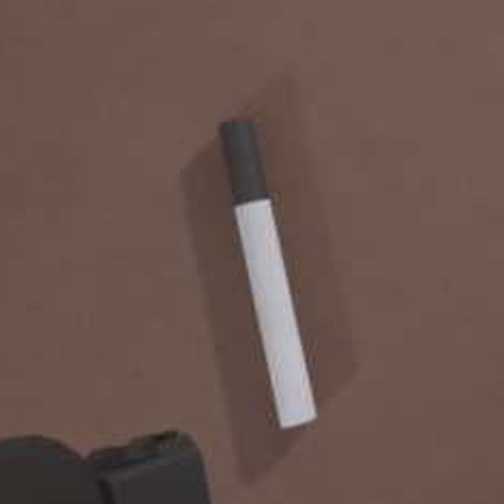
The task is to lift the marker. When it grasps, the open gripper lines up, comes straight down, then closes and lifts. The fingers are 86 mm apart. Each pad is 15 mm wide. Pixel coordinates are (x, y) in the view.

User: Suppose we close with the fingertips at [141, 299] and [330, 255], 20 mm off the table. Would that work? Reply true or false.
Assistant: false
